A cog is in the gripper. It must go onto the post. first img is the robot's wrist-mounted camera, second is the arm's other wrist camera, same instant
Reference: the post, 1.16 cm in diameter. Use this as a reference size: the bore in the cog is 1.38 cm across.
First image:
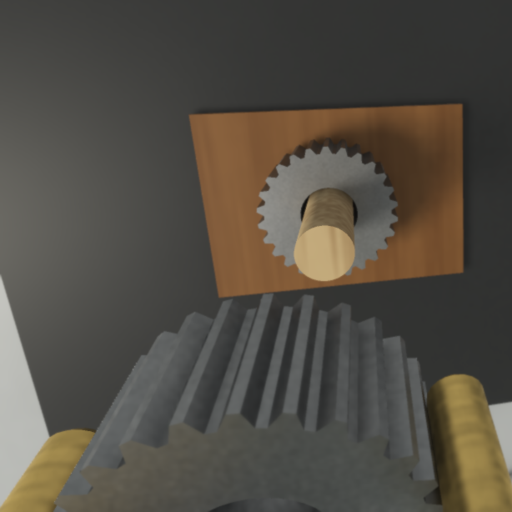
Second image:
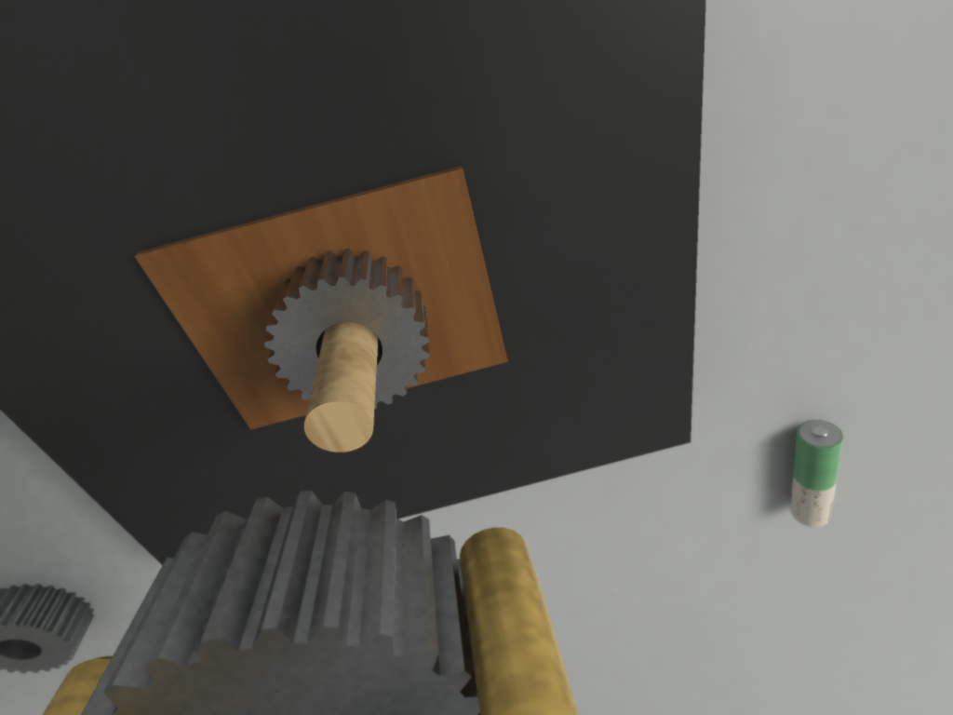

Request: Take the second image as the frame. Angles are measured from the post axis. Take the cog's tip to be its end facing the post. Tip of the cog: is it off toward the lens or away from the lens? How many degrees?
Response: Away from the lens, 9.3°

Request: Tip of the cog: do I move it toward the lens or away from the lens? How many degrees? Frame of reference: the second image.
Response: Toward the lens, 9.3°

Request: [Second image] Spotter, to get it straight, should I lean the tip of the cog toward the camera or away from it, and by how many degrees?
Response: Toward the camera, 9.3°

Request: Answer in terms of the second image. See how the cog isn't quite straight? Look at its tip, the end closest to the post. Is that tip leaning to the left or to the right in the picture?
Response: Right

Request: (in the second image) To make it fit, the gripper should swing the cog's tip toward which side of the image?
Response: Left

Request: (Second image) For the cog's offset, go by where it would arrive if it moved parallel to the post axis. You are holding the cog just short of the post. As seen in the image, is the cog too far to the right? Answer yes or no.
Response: Yes

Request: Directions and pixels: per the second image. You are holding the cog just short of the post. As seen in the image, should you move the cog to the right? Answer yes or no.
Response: No

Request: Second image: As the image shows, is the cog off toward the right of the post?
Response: Yes

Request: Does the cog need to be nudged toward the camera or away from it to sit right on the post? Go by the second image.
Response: Away from it

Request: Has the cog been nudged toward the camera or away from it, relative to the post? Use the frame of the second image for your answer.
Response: Toward it
